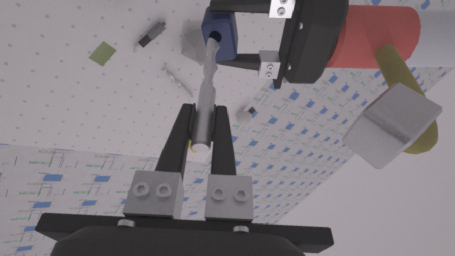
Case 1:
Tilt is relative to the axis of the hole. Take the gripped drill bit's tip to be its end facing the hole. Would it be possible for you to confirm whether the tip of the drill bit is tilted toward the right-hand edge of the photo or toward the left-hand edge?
It is tilted toward the left-hand edge.

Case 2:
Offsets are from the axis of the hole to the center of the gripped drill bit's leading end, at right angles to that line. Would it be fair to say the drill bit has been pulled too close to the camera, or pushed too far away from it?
pulled

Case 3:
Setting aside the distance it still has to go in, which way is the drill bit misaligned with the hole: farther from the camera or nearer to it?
Nearer
